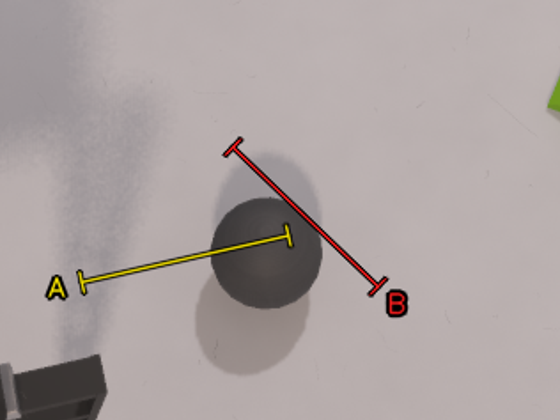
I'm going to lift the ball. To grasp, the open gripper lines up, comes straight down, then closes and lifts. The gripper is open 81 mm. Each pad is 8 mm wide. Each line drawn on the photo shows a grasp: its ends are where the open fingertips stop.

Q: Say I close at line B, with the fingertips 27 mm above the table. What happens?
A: It slips out as the fingers close.
